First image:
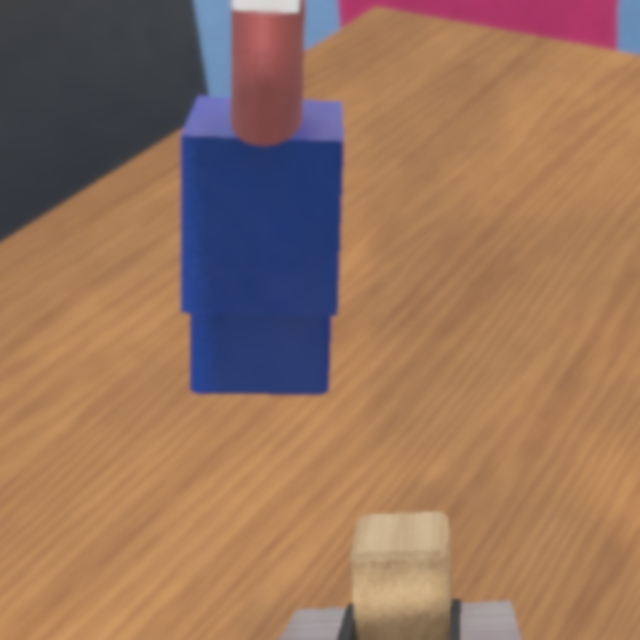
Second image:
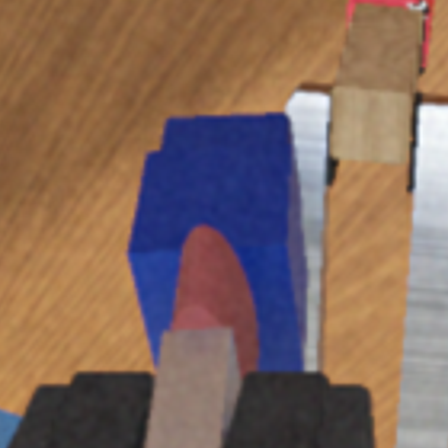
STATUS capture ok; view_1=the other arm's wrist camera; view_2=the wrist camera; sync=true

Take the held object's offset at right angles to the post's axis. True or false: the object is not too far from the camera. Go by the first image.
False

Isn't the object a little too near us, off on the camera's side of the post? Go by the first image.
No

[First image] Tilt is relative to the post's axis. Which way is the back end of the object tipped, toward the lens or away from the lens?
Toward the lens

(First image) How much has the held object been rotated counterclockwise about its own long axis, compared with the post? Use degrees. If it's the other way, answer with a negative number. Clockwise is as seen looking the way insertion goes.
+6

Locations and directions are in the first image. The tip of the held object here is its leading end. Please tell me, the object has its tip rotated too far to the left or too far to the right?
Too far to the left.

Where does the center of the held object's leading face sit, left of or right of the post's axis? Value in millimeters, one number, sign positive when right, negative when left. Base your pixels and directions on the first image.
-16.3

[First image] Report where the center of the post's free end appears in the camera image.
(400,531)

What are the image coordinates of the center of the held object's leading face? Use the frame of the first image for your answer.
(262,366)

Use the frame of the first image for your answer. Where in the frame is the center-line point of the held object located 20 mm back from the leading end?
(265,220)

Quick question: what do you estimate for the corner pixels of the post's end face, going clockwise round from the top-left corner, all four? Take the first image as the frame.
(362,514), (441,511), (440,549), (356,553)

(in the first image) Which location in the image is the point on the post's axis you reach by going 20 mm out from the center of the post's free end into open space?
(392,387)

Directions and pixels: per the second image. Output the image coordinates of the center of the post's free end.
(369,129)

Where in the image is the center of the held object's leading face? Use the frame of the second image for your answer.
(236,167)

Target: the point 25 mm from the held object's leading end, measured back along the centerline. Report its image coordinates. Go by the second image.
(224,276)

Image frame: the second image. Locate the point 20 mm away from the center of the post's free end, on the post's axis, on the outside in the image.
(357,190)

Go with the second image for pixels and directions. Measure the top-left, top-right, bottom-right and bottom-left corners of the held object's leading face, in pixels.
(163,116), (290,110), (304,214), (184,220)

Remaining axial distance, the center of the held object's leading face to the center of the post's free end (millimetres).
22.4 mm

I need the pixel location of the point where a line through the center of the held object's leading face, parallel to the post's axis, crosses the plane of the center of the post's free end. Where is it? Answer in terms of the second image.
(260,99)

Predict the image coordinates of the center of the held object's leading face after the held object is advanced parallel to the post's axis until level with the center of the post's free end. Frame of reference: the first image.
(275,525)

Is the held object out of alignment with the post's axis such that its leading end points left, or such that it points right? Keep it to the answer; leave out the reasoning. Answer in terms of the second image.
left
